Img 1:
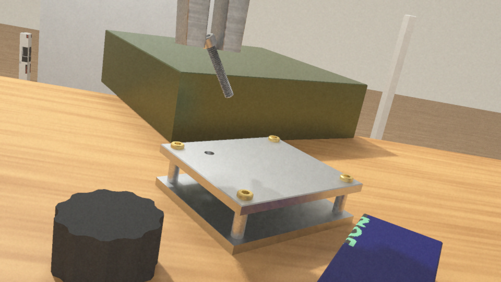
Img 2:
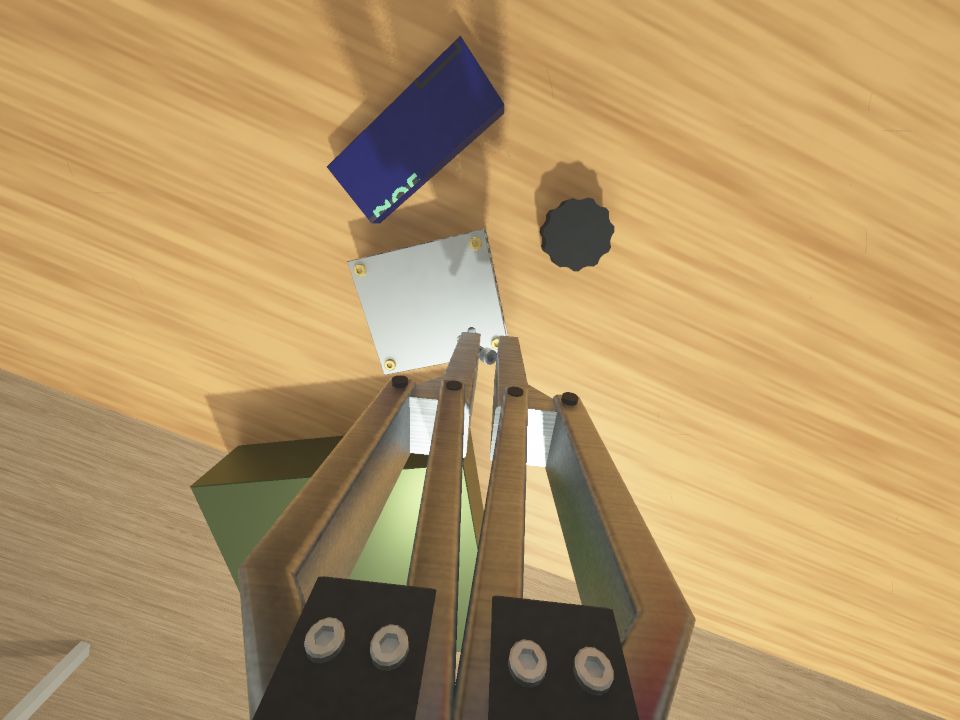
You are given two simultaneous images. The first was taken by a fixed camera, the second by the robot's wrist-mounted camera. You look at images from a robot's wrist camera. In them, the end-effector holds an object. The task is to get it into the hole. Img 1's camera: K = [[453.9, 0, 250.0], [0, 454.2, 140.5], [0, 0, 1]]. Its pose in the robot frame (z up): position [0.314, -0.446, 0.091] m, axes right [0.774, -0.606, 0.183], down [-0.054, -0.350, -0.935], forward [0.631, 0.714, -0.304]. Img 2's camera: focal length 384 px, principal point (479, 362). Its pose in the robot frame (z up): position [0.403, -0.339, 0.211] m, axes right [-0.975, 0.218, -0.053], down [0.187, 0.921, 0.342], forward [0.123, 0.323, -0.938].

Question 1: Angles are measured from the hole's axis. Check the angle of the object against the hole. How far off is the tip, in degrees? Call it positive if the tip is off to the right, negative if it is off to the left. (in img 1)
+28°
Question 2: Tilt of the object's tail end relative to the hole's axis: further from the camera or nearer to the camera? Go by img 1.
Nearer
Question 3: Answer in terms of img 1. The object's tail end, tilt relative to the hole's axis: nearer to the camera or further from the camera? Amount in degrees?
Nearer, 13°
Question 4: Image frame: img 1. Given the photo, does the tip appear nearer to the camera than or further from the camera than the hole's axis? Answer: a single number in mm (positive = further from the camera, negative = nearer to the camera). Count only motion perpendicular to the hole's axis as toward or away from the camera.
-2.5
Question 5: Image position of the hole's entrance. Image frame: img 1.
(209, 152)
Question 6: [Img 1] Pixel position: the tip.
(229, 95)
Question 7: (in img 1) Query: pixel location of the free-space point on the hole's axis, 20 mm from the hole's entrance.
(216, 110)
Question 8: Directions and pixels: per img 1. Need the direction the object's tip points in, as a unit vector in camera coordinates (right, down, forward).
[0.31, 0.82, 0.49]
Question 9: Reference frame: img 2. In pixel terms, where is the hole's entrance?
(471, 331)
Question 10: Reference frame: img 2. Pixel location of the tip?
(460, 339)
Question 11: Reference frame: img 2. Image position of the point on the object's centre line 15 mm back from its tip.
(476, 348)
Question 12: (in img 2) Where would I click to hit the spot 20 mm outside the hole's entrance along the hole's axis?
(468, 342)
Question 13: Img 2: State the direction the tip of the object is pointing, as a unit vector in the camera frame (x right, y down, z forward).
[-0.47, -0.32, 0.82]
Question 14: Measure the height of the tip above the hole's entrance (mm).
28.1 mm
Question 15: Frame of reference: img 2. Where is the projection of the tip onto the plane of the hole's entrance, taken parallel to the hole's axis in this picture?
(465, 323)
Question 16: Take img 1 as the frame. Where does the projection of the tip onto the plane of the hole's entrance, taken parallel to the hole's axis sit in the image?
(218, 156)
